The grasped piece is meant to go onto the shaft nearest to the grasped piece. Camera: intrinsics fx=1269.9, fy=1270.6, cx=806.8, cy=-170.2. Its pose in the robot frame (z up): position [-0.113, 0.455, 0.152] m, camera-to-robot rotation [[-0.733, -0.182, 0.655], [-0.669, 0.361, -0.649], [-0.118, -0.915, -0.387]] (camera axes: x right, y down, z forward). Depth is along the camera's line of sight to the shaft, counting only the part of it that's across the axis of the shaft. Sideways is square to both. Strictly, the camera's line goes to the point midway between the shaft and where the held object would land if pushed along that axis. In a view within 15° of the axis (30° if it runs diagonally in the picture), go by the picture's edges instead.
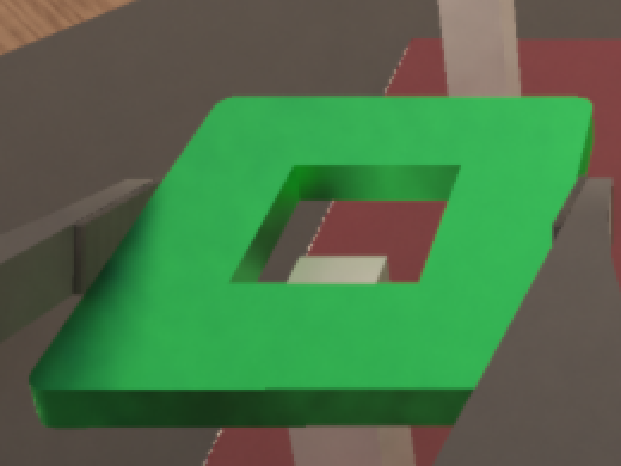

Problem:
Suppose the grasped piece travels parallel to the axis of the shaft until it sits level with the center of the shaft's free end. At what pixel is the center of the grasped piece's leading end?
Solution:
(358, 263)
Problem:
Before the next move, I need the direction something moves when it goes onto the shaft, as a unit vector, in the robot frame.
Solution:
[0.10, 0.10, -0.99]
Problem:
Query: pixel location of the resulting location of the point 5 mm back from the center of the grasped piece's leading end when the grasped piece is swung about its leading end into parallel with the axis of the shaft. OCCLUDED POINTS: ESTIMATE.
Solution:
(352, 220)
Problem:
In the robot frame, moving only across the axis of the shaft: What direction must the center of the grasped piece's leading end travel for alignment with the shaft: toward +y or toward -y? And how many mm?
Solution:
4.1 mm +y
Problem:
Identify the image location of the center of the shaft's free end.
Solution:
(329, 287)
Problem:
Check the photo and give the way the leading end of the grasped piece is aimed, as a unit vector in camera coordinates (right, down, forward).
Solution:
[-0.02, 0.92, 0.38]
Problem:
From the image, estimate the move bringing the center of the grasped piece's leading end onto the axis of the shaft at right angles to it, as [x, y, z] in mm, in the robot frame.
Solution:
[-1.1, 4.1, 0.3]
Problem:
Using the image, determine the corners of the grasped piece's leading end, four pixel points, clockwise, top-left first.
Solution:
(227, 129), (596, 130), (533, 428), (29, 431)
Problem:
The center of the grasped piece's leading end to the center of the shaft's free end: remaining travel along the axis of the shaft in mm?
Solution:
0.9 mm
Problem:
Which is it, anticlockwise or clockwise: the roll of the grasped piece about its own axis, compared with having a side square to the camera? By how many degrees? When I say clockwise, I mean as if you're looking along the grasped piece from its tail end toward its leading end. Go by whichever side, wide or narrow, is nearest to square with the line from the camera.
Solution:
22 deg clockwise
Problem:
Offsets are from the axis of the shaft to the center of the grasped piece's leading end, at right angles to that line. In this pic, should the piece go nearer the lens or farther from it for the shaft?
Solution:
Nearer
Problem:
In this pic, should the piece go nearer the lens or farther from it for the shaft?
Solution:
Nearer
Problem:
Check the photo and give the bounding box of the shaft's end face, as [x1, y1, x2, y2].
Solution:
[268, 256, 386, 320]
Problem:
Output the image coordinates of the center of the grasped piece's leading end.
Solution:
(357, 257)
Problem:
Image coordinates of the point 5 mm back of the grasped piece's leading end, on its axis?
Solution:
(352, 220)
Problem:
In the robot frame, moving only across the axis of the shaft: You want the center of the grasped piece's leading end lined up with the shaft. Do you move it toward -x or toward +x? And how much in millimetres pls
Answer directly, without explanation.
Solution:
1.1 mm -x
